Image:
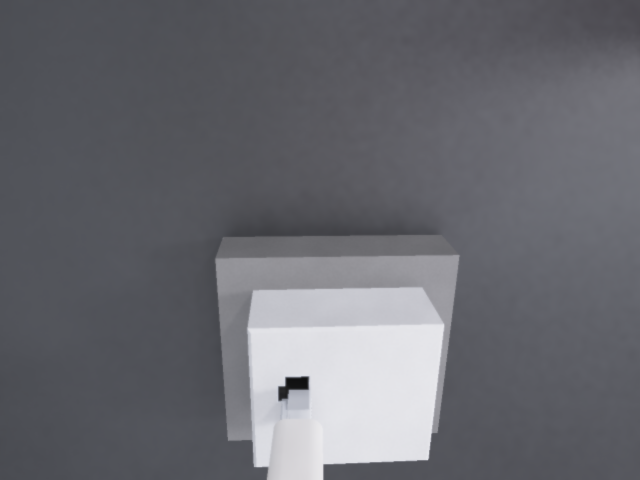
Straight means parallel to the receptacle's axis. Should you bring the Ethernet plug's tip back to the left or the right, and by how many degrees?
The left, 4°

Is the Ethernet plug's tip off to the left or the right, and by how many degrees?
The right, 4°

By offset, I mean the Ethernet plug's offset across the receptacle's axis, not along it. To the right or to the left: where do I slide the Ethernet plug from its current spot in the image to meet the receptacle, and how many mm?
To the left, 0.8 mm

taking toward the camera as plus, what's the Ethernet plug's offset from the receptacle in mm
-3.2 mm

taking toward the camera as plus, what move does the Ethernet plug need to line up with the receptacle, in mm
+3.2 mm

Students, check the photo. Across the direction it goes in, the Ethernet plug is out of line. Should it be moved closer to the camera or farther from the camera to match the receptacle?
Closer
